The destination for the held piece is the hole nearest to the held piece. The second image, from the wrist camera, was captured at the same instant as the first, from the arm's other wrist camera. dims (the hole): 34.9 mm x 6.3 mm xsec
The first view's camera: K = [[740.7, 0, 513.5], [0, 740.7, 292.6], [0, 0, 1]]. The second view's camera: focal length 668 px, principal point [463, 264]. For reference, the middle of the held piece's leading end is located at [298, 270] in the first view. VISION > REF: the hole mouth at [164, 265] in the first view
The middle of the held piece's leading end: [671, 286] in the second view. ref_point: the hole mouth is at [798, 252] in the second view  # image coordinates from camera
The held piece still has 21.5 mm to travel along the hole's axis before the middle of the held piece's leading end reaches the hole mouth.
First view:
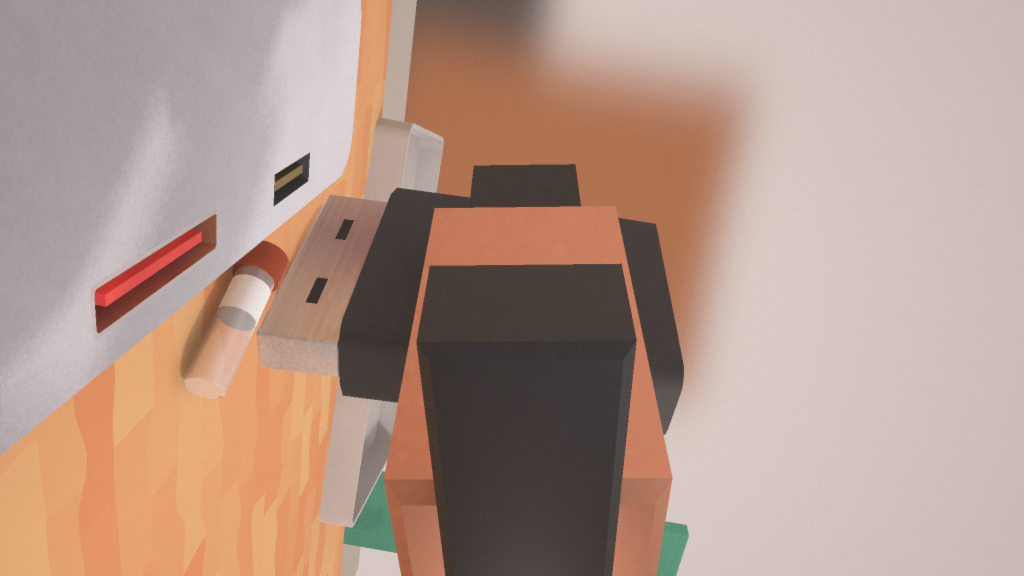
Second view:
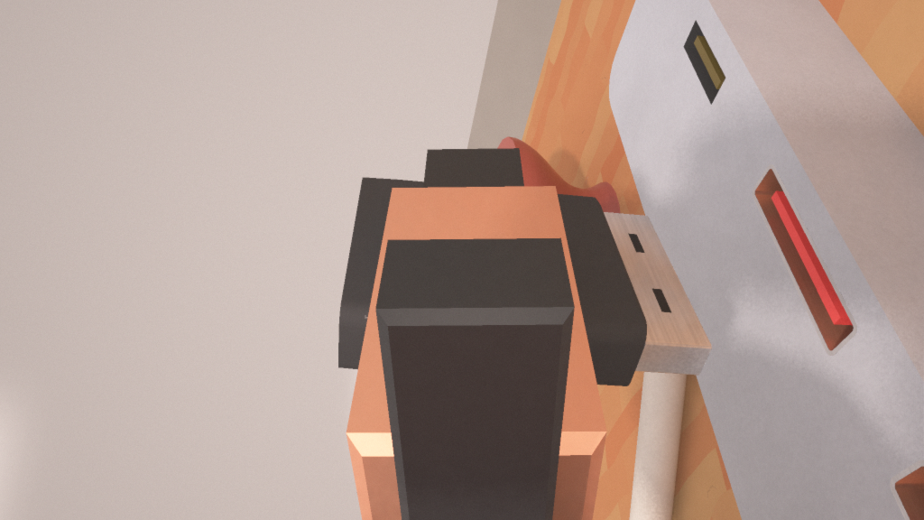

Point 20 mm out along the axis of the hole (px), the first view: [297, 289]
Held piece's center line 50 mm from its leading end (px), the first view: [651, 317]
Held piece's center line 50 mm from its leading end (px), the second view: [358, 262]
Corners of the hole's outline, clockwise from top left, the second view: [771, 166], [855, 329], [830, 352], [754, 192]
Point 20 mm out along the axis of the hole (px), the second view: [685, 244]
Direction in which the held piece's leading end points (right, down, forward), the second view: [0.99, 0.08, 0.10]
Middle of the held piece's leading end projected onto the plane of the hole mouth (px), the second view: [792, 293]
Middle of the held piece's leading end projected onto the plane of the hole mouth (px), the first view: [146, 243]

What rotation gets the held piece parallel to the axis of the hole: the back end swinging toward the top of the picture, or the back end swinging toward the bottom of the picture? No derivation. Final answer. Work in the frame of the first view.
Down

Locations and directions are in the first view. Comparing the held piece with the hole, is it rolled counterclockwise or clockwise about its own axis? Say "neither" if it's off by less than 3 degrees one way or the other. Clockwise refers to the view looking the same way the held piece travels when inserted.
Counterclockwise

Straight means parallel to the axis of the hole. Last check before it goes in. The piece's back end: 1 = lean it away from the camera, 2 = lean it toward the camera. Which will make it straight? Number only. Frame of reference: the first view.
2

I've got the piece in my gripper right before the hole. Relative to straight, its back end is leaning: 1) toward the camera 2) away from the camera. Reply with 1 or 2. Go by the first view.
2

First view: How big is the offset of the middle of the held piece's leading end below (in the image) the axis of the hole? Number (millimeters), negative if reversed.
-2.6

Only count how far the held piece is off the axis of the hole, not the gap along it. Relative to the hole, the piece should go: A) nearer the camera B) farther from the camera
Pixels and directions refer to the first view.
B

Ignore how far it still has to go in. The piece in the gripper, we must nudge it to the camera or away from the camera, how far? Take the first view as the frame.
Away from the camera, 6.4 mm.
